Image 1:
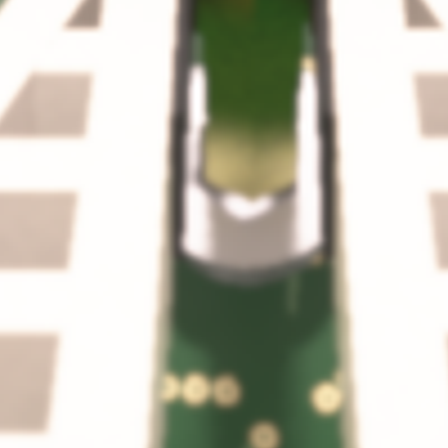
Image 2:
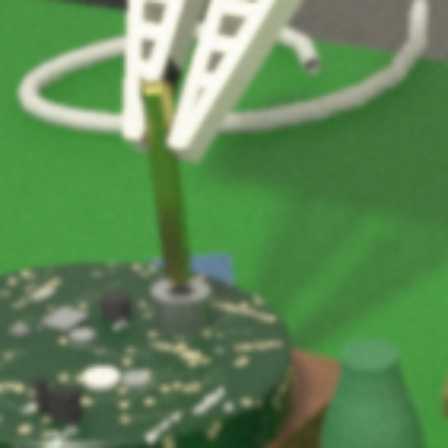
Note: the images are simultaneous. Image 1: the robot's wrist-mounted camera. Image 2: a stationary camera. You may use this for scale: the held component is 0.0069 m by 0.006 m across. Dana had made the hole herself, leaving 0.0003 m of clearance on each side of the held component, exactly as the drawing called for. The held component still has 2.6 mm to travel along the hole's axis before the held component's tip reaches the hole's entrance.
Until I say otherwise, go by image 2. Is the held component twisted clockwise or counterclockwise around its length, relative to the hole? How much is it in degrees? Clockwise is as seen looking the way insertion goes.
4 degrees counterclockwise

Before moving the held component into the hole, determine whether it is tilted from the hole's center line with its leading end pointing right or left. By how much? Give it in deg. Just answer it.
4 degrees right

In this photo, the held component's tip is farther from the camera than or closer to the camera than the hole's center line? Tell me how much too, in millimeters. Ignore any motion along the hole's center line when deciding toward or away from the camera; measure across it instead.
0.3 mm farther

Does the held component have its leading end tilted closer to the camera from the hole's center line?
No

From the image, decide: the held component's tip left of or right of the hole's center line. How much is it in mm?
0.2 mm left

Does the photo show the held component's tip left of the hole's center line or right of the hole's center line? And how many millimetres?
0.2 mm left

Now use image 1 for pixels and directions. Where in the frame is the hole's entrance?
(247, 159)

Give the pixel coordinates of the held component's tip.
(251, 155)

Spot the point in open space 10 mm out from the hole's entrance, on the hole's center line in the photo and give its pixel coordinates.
(247, 132)

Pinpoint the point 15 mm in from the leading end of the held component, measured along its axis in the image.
(252, 82)

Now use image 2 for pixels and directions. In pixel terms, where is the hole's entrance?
(180, 290)

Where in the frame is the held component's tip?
(179, 279)

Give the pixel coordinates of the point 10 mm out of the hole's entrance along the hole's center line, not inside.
(178, 251)

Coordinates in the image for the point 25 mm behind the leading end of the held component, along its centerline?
(167, 186)

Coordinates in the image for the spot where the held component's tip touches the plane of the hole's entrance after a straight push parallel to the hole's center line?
(180, 289)

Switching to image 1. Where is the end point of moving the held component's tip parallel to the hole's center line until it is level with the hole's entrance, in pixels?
(252, 161)
